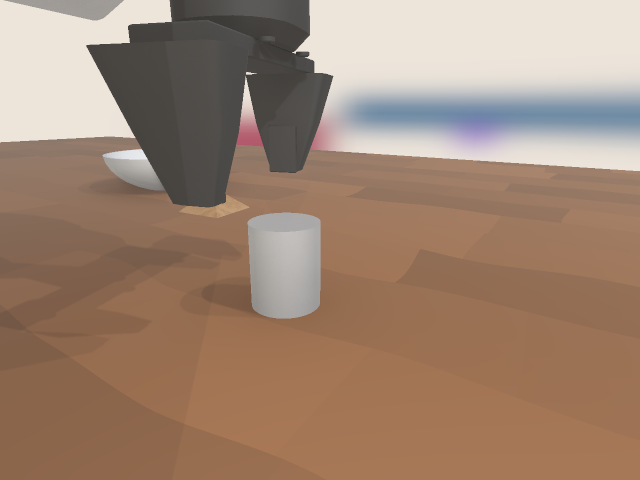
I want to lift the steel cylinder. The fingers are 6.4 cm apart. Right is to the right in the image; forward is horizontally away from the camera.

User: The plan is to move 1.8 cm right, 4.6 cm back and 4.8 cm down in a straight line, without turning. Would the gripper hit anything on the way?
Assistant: Yes
